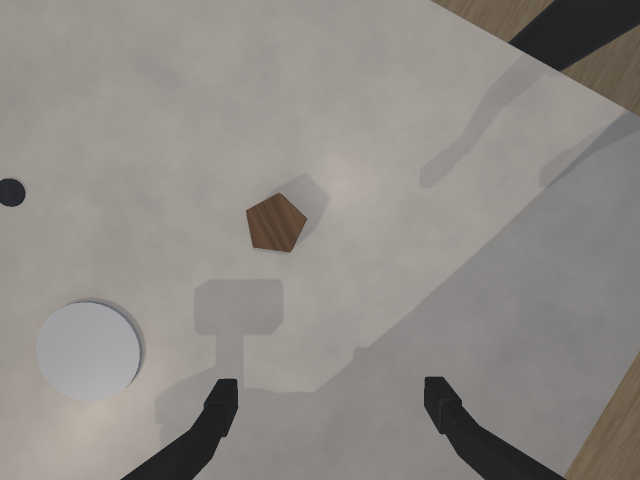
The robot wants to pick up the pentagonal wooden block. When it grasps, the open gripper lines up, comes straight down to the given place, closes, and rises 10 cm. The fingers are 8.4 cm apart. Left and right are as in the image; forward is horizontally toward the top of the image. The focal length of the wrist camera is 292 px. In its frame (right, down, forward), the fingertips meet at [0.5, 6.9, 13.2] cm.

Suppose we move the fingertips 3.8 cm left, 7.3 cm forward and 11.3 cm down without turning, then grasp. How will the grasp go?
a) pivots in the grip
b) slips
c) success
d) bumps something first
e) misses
c
